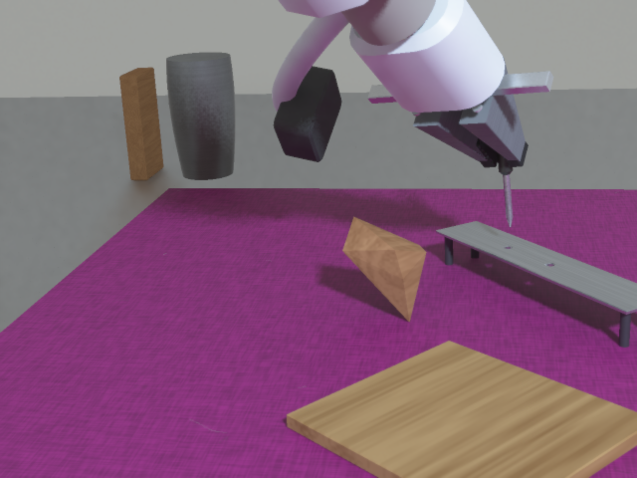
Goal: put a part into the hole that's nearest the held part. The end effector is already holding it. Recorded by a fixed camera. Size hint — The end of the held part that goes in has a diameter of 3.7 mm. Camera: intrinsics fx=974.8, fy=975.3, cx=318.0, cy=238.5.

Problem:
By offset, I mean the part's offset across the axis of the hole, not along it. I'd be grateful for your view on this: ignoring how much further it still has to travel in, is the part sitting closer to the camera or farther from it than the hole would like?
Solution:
farther
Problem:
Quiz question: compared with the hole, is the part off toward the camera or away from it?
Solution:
Away from it
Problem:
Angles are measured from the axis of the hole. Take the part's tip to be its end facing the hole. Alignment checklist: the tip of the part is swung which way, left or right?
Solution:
right
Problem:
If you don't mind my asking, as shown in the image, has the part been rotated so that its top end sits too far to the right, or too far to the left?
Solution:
Its top end sits 5° too far to the left.
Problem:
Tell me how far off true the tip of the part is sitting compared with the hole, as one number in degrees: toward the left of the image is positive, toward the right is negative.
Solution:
-5°
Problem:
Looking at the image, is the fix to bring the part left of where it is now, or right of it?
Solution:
The fix is to bring it left.
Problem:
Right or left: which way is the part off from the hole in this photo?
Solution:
It's off to the right.
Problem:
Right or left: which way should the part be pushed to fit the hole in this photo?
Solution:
It should be pushed to the left.
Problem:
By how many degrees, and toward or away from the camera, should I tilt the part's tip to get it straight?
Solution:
6 degrees, away from the camera.
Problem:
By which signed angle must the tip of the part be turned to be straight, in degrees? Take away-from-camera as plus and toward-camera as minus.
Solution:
+6°
